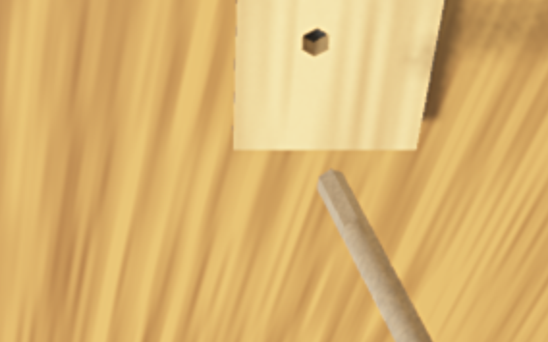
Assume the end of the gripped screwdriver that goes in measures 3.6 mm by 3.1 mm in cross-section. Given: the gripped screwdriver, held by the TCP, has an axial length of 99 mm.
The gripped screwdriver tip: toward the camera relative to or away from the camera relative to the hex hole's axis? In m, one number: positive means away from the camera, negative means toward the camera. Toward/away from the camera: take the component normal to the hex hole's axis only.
0.0025

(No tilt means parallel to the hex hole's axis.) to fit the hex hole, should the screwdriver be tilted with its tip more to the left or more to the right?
right
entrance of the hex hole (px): (315, 42)
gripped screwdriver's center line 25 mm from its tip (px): (401, 317)
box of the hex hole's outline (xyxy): [301, 28, 330, 56]
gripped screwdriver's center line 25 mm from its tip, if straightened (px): (343, 324)
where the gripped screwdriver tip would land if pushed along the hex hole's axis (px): (317, 59)
